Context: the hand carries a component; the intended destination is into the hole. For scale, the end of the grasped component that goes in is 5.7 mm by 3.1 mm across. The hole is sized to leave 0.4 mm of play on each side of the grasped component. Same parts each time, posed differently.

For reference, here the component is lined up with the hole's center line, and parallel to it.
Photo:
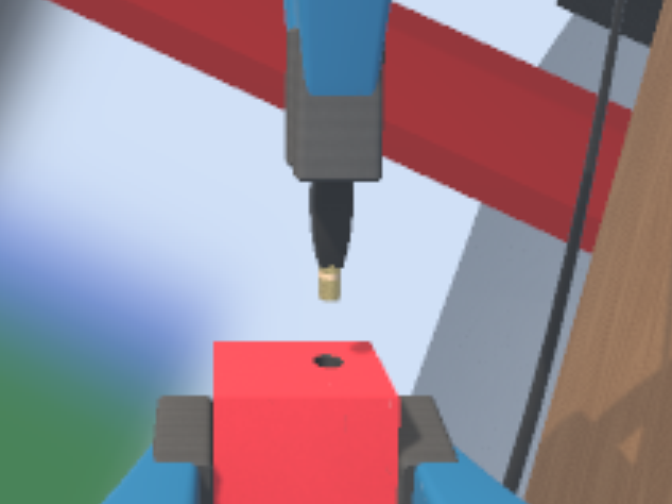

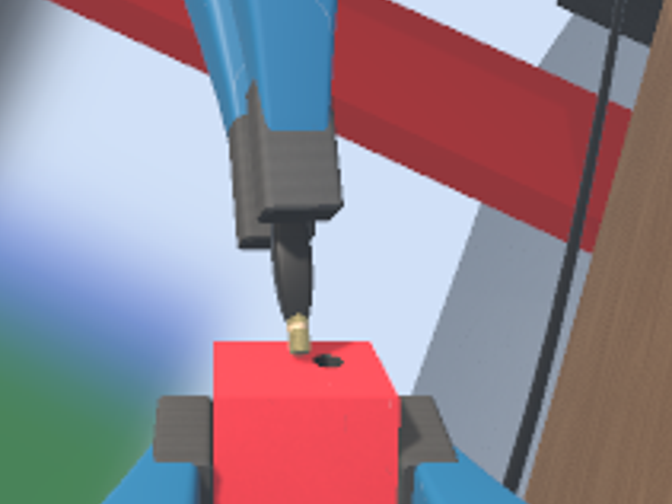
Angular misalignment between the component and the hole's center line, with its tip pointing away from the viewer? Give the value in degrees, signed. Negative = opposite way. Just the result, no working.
-23
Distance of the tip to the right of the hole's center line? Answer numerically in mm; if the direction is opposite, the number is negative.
-4.0
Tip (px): (300, 353)
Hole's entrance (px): (328, 361)
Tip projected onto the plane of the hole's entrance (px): (300, 361)
